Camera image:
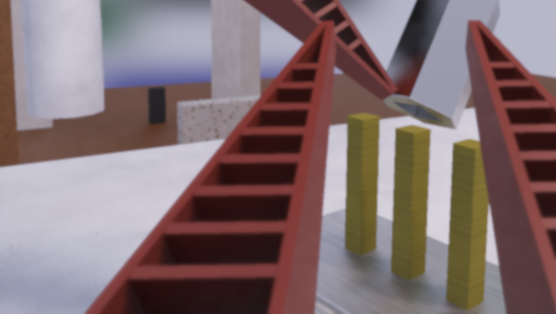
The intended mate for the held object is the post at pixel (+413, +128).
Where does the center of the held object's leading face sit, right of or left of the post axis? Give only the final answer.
right
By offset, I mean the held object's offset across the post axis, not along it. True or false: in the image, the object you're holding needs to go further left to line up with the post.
True
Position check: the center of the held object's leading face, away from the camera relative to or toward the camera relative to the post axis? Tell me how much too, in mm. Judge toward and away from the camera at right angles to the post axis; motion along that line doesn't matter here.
toward, 82.5 mm
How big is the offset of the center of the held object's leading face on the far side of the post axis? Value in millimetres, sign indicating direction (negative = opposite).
-82.5
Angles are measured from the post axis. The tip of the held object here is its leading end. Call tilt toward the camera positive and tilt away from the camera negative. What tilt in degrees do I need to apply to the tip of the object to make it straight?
-24.1°
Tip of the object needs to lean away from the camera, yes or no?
Yes
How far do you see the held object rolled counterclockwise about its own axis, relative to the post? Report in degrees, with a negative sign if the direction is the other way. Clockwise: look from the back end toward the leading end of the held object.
-2.6
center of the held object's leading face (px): [417, 111]
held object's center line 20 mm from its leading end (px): [438, 58]
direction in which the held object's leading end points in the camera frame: [-0.38, 0.89, -0.27]
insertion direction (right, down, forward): [-0.03, 0.99, 0.12]
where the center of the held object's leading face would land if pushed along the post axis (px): [414, 185]
